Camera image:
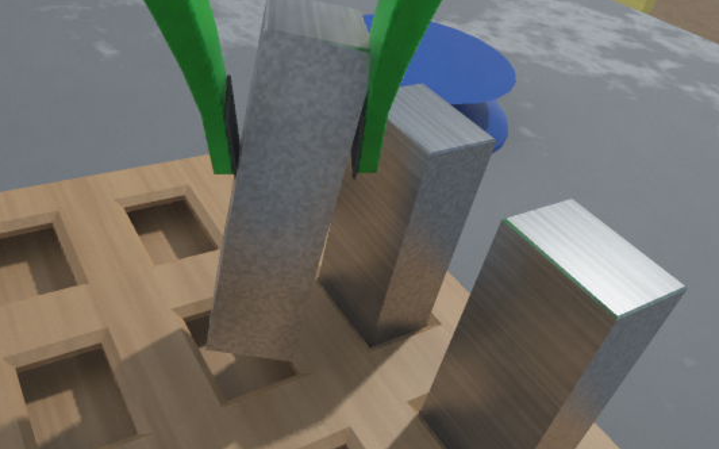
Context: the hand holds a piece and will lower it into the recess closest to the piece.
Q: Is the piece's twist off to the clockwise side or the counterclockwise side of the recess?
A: clockwise

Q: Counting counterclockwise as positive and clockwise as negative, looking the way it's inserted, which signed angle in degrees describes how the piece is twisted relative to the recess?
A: -29°

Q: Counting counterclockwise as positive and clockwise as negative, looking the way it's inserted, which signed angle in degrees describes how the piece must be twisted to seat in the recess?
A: 29°

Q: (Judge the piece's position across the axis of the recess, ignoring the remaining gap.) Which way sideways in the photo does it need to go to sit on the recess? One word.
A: left

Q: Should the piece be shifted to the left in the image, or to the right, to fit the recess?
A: It should be shifted to the left.

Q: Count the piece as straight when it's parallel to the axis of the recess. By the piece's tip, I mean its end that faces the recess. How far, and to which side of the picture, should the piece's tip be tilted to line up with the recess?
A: 4° to the right

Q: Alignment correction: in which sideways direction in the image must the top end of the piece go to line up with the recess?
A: Left

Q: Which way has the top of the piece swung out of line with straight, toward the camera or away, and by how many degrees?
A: Away from the camera, 7°

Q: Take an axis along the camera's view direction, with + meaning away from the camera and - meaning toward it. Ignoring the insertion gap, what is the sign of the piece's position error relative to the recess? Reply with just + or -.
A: -

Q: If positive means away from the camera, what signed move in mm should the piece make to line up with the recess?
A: +3 mm
